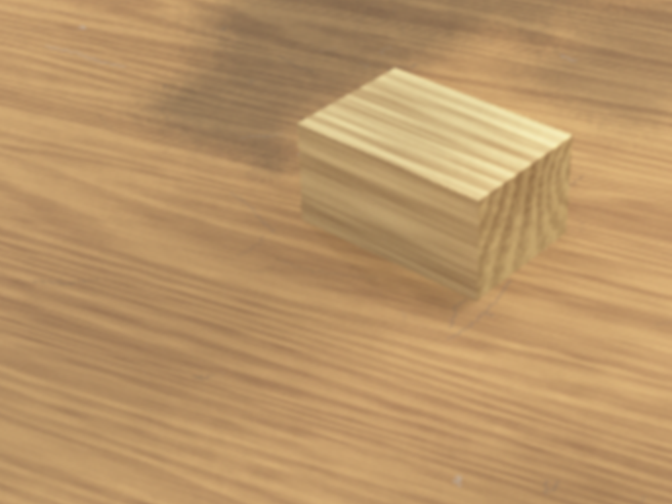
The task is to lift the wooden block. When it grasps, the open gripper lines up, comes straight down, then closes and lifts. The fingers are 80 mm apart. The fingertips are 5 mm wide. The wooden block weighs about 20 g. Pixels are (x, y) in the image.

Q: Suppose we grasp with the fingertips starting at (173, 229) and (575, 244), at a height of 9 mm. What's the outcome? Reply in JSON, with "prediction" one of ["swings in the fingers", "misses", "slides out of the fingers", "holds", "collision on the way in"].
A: {"prediction": "slides out of the fingers"}
